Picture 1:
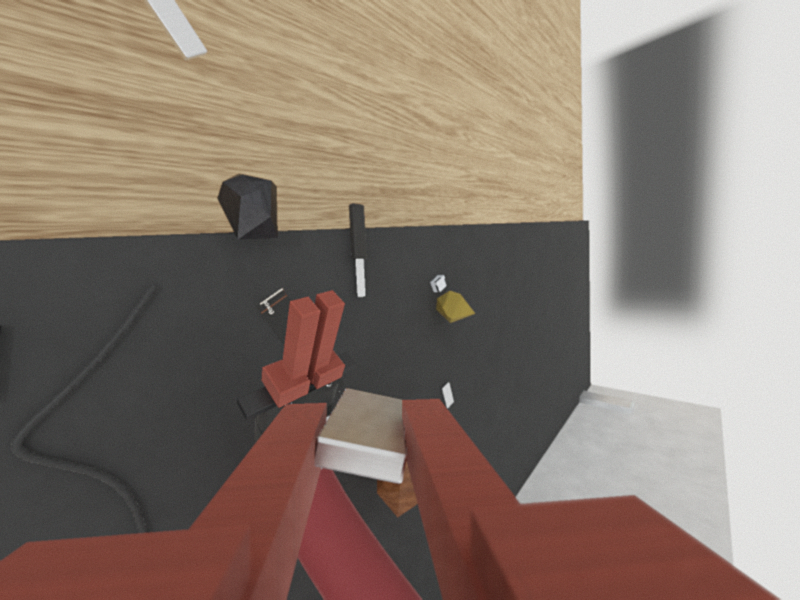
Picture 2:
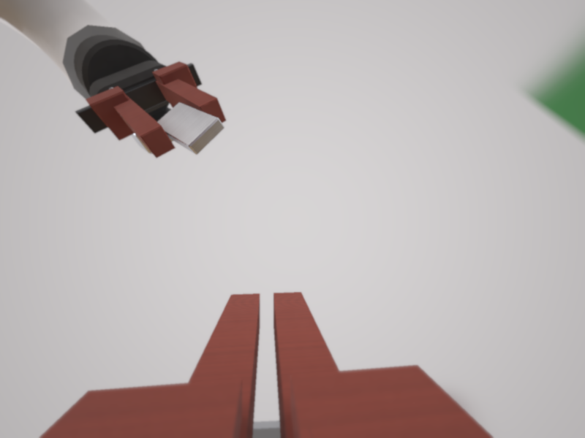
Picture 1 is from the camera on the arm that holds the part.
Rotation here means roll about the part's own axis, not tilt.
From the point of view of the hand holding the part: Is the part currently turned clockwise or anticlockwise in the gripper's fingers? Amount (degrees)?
clockwise, 12°
